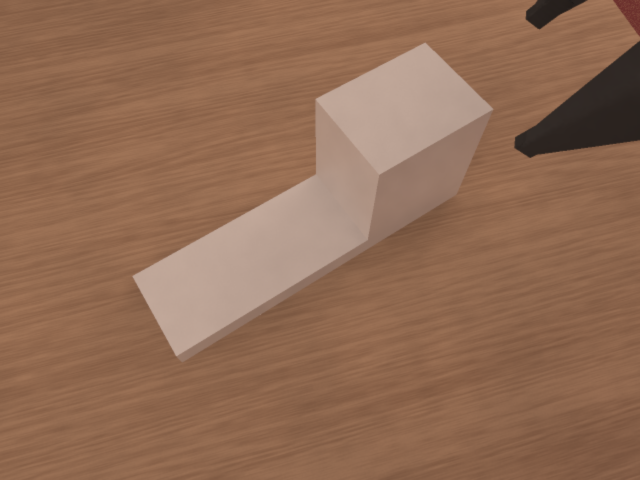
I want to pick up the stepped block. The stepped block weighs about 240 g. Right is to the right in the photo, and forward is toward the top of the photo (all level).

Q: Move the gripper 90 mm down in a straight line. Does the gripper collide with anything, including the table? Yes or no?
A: Yes
